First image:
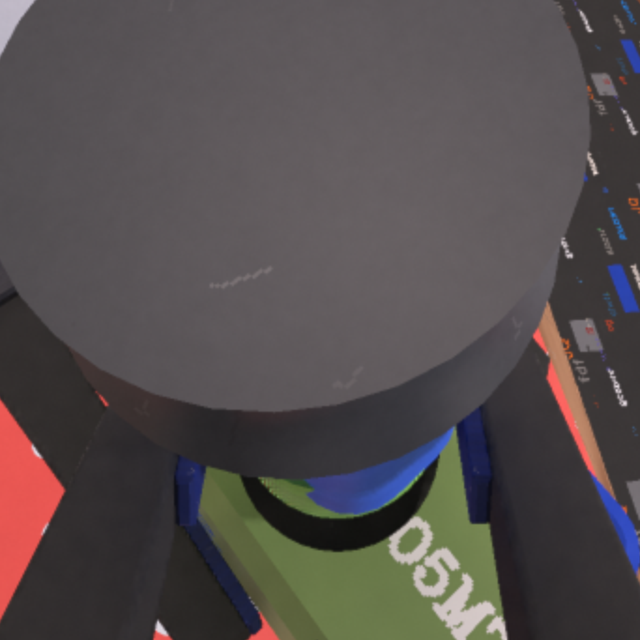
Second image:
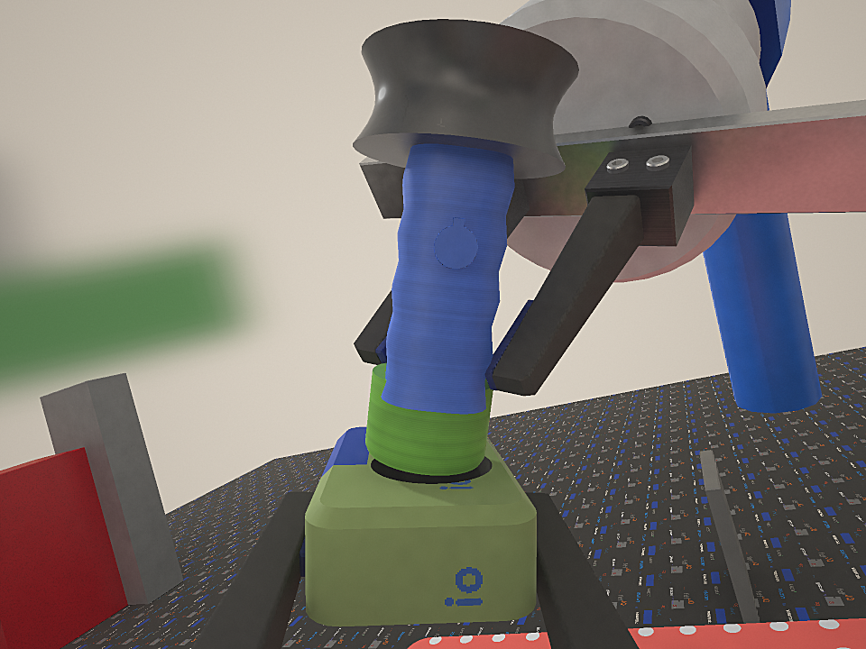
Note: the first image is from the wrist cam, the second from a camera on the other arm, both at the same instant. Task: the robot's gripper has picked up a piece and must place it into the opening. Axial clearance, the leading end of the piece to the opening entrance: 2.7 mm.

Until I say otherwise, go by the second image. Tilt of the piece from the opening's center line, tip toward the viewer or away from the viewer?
away

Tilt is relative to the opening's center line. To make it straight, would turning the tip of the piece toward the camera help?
Yes

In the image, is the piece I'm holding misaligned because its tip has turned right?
No

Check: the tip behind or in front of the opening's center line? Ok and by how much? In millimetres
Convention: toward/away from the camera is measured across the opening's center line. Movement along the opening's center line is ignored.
1.7 mm in front

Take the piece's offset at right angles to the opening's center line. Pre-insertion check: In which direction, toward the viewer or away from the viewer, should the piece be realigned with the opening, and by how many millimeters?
Away from the viewer, 1.7 mm

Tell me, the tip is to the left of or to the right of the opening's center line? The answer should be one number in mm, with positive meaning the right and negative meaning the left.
-1.3

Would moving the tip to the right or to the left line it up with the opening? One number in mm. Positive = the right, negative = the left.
1.3
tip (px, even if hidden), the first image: (341, 411)
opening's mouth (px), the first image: (338, 438)
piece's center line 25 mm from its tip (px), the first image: (327, 333)
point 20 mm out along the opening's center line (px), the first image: (358, 384)
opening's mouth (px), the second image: (431, 463)
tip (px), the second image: (424, 451)
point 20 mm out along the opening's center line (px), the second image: (431, 354)
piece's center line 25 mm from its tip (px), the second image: (440, 313)
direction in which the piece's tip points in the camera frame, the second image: [-0.11, 0.99, 0.12]
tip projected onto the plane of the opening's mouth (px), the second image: (424, 465)
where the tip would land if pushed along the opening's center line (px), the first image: (339, 417)

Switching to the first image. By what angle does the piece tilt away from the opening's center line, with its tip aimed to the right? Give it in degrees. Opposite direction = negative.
8

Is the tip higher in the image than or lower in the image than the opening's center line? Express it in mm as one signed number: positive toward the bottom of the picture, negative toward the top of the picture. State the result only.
-2.1

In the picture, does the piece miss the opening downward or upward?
It misses upward in the picture.
